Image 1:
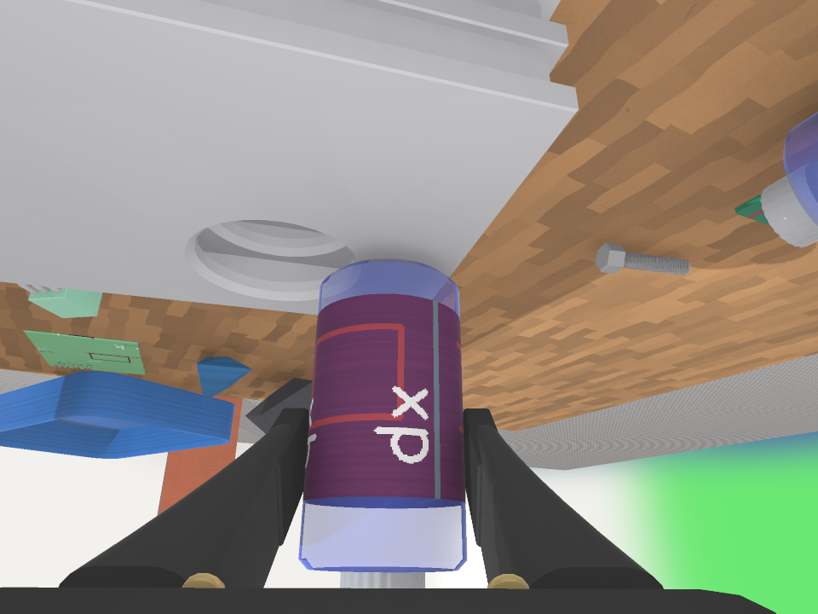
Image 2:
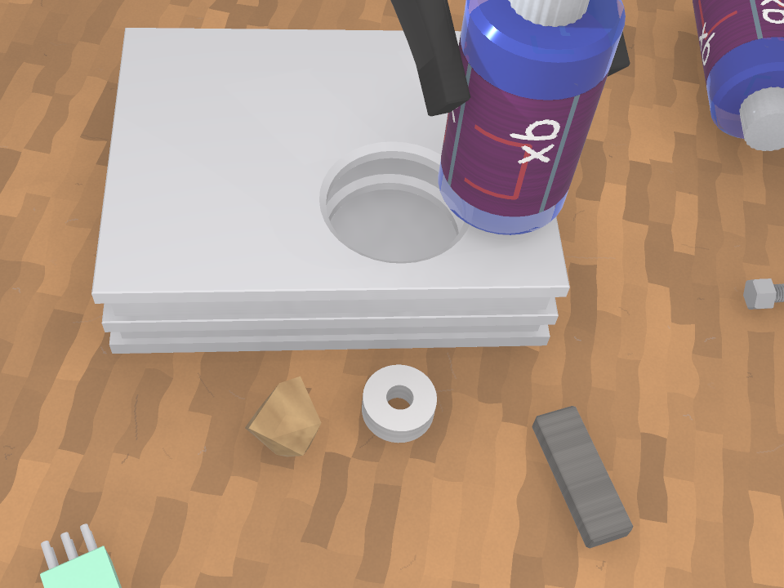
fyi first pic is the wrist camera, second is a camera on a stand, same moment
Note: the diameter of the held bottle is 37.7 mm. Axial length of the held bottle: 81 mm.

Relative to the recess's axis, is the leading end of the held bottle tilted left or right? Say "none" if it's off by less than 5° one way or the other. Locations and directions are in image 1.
none

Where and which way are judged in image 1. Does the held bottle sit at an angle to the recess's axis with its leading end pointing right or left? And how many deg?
0.3° right

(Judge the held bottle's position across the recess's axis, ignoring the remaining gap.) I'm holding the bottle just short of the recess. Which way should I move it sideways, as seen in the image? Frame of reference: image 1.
Left.

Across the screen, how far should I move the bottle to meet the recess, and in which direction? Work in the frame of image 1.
30.7 mm to the left
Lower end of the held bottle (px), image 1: (389, 288)
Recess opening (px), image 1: (275, 266)
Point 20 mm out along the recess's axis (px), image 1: (267, 337)
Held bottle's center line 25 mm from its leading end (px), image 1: (387, 376)
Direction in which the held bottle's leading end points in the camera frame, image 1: [0.01, -0.92, 0.40]
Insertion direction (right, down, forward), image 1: [0.00, -0.92, 0.40]
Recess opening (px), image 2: (396, 199)
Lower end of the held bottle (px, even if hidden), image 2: (501, 187)
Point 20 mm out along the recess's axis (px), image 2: (402, 154)
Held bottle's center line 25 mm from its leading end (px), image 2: (515, 129)
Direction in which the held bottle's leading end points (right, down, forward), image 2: [-0.06, 0.54, 0.84]
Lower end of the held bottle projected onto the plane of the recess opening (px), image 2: (499, 194)
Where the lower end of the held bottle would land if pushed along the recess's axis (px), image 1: (389, 277)
